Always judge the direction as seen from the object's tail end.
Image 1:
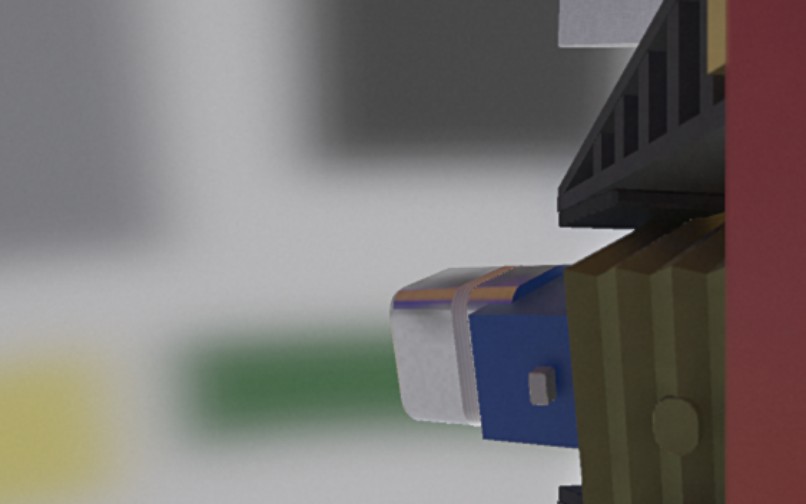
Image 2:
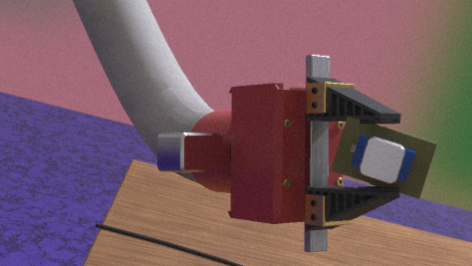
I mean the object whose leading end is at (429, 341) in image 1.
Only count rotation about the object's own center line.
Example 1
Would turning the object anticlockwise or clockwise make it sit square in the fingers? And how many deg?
clockwise, 17°
